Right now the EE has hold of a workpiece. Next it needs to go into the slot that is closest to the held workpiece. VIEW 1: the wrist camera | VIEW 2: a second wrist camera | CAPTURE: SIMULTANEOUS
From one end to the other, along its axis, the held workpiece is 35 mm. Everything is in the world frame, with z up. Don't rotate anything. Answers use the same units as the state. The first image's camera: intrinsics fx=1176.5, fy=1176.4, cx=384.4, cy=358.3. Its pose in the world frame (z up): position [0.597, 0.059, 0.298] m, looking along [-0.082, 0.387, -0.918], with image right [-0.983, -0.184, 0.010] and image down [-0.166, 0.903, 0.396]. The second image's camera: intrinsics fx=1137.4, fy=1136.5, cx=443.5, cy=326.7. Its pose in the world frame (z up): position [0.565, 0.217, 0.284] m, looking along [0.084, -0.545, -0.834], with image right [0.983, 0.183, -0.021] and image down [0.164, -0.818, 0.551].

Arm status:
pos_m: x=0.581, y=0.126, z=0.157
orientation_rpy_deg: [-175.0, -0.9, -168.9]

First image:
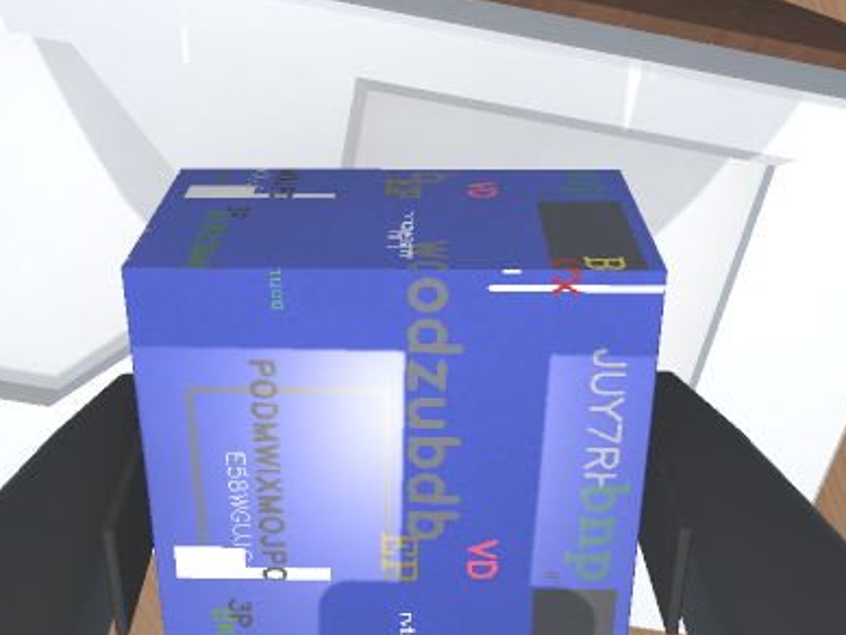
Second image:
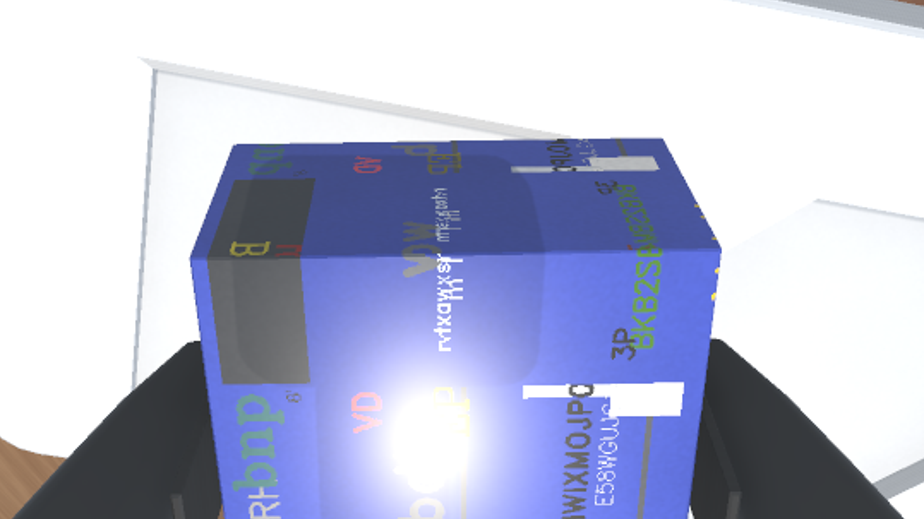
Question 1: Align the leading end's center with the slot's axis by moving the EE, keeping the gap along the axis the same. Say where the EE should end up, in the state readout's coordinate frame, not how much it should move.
x=0.562, y=0.122, z=0.157
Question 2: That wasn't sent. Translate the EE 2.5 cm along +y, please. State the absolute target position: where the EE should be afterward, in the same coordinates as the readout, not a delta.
x=0.581, y=0.151, z=0.157
